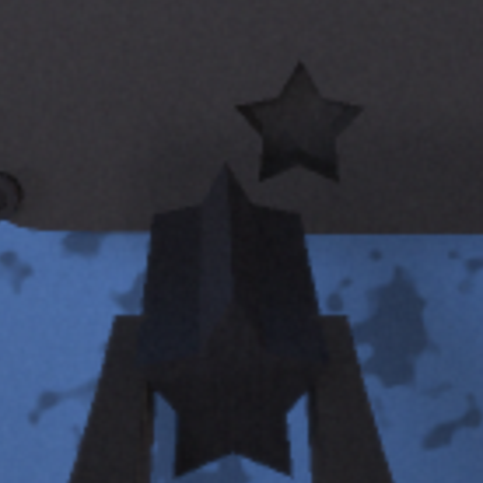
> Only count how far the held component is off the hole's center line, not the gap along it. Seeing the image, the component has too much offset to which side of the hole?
The left

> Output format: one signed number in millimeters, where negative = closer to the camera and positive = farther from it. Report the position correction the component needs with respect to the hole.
-4.5

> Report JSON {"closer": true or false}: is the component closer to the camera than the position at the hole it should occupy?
{"closer": false}

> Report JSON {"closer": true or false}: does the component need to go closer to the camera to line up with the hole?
{"closer": true}
